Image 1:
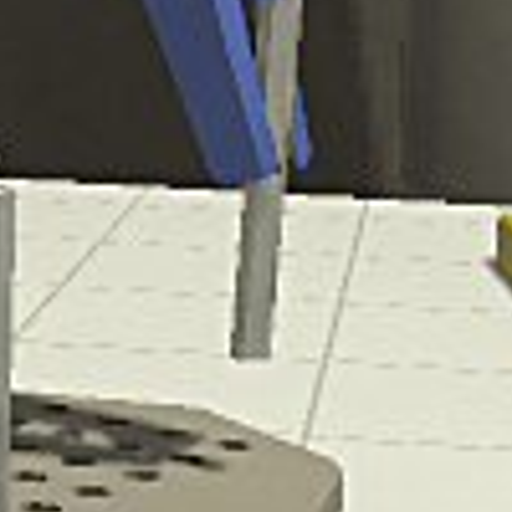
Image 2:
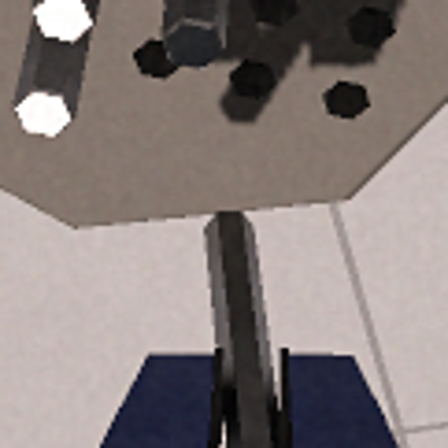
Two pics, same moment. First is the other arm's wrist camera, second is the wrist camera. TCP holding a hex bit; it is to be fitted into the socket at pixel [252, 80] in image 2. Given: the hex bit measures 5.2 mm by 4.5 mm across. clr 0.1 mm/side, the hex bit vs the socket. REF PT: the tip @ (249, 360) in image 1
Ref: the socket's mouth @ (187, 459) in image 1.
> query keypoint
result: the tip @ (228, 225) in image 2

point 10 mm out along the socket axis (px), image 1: (191, 384)
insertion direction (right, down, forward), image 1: [-0.03, 0.97, 0.23]
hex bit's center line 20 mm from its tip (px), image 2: (244, 358)
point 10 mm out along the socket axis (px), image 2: (249, 135)
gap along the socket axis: 14.5 mm
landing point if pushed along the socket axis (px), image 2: (234, 142)
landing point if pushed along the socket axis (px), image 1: (244, 471)
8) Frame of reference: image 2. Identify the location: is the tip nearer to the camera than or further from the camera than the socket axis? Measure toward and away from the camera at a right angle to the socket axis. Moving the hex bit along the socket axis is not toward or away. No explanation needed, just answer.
further
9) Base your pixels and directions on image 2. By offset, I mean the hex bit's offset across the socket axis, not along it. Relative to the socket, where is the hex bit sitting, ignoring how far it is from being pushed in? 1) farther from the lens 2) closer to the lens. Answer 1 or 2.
1
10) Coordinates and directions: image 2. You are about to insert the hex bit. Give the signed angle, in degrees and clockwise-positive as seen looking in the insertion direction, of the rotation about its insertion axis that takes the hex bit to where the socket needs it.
+13°
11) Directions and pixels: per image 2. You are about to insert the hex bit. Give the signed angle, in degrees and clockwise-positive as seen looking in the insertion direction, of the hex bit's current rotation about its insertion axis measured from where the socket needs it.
-13°
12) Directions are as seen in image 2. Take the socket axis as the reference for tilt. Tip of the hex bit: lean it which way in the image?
Right
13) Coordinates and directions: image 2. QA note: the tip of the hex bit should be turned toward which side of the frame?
Right
